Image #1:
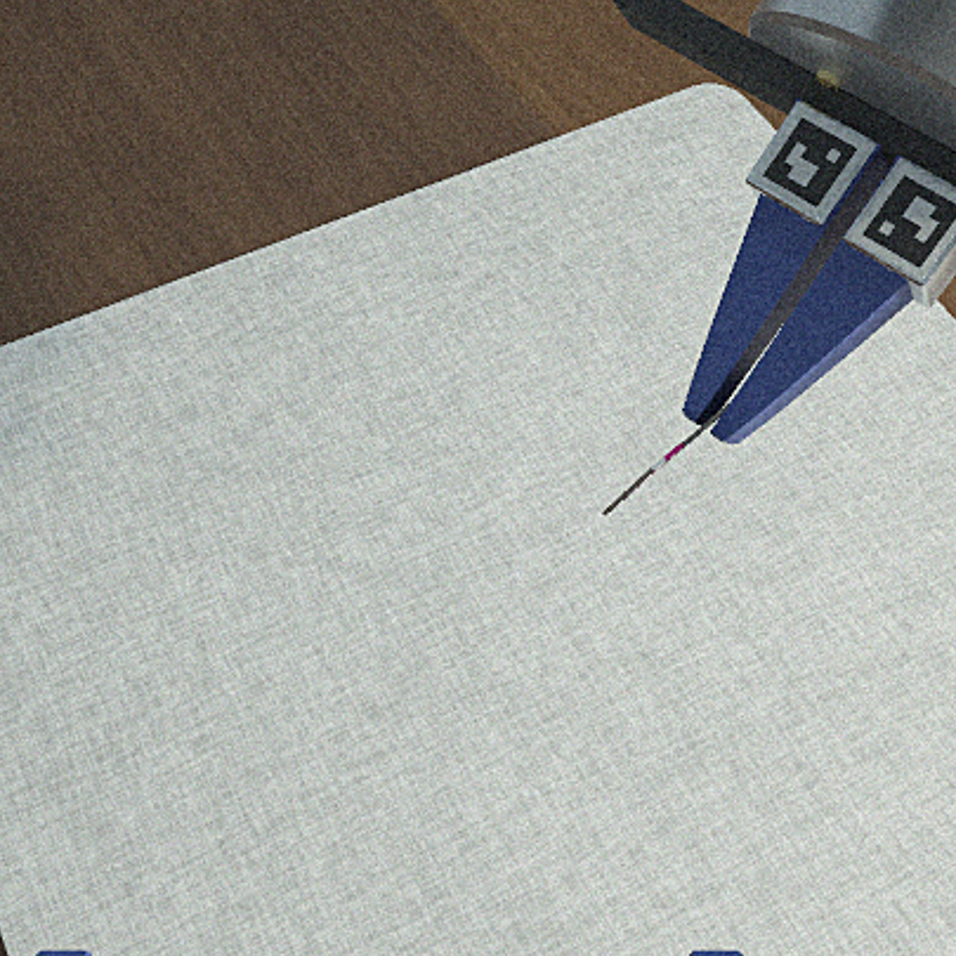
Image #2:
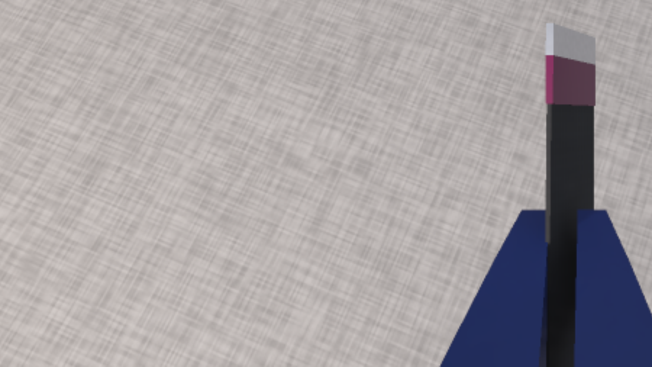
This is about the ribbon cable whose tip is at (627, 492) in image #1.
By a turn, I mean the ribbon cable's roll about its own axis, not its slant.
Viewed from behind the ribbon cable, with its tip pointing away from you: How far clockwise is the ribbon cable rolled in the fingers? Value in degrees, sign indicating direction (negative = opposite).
-17.2

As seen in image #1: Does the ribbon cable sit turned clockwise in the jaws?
yes

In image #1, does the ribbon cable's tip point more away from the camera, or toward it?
toward

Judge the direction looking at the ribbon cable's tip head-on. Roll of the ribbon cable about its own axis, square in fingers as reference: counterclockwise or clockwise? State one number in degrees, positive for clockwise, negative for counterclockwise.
17.2
